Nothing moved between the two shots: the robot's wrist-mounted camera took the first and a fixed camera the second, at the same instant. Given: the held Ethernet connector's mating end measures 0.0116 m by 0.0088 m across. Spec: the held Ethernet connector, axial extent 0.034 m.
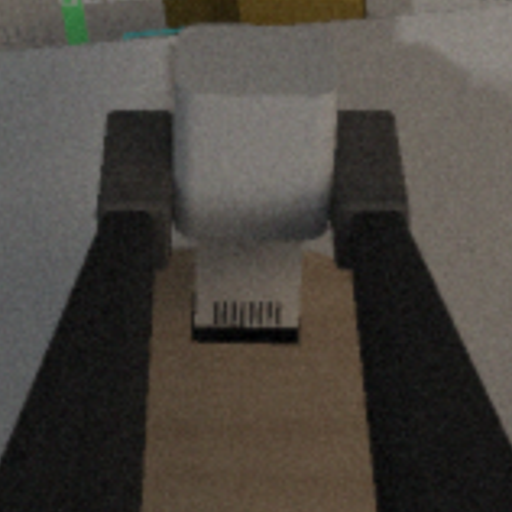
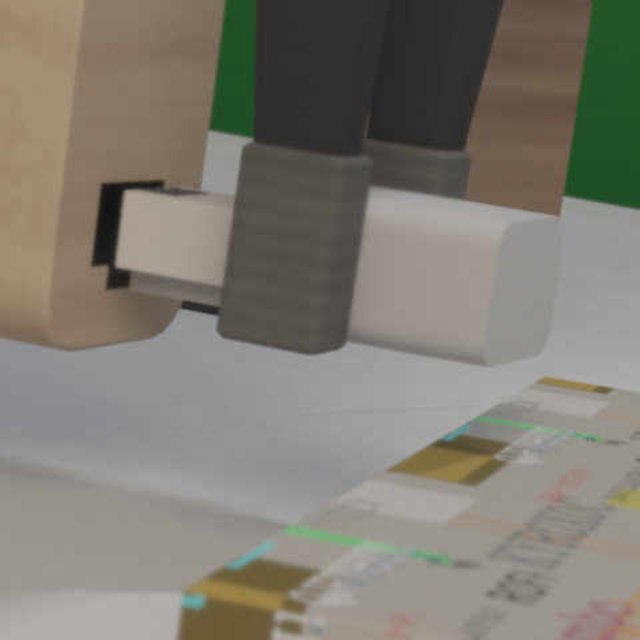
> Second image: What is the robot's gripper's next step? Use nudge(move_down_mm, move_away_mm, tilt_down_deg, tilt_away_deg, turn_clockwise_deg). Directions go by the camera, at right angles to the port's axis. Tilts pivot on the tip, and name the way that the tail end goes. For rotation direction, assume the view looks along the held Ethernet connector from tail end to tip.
nudge(0.0, 0.0, 0, 0, 0)
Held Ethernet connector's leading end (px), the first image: (246, 305)
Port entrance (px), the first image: (245, 318)
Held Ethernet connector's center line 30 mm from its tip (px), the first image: (254, 93)
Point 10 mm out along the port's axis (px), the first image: (248, 251)
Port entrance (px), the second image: (128, 222)
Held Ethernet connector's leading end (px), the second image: (148, 225)
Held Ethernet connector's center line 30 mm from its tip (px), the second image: (473, 281)
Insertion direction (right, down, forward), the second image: [-0.86, -0.18, 0.48]
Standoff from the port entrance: 0.0020 m
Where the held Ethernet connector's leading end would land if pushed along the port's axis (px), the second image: (128, 222)
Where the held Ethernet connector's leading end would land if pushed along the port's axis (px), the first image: (245, 318)
